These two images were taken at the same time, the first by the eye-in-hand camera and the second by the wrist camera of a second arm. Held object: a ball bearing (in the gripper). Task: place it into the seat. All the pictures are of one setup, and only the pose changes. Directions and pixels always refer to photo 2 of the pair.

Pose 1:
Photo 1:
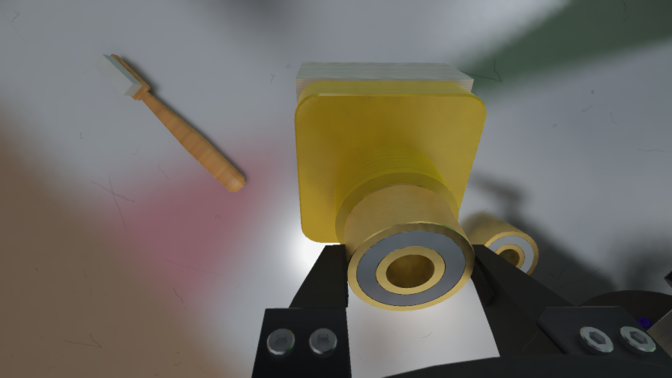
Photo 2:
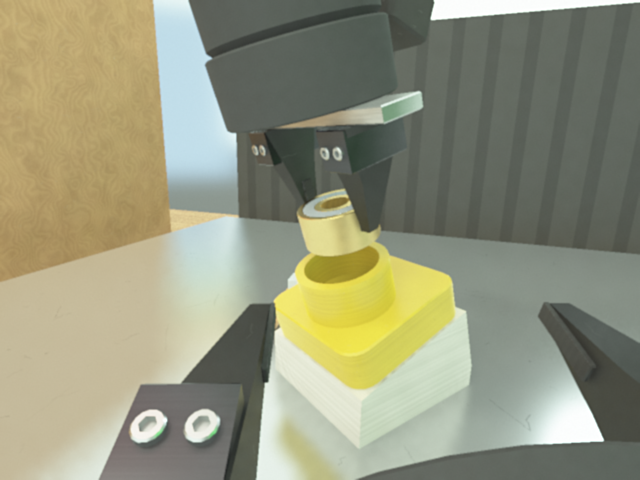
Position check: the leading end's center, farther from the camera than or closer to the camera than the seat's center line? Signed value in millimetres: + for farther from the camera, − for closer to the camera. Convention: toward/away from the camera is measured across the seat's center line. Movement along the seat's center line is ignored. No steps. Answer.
+5.5

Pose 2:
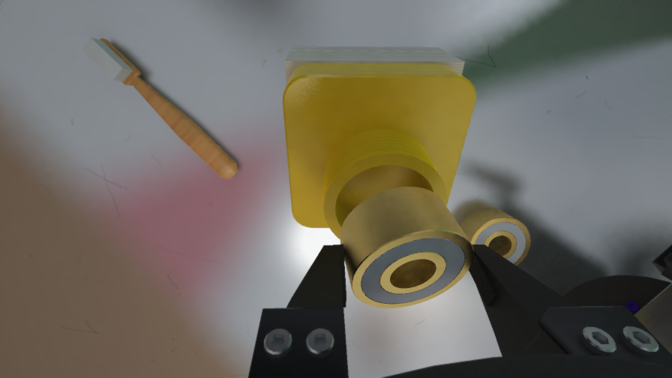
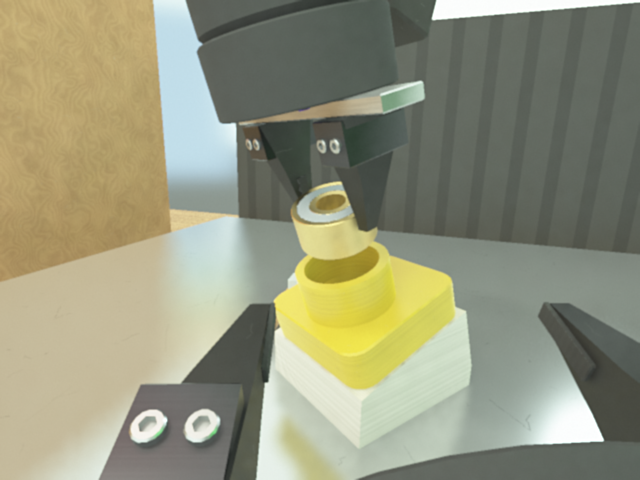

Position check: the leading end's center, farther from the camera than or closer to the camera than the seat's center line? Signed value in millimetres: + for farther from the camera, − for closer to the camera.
+0.7
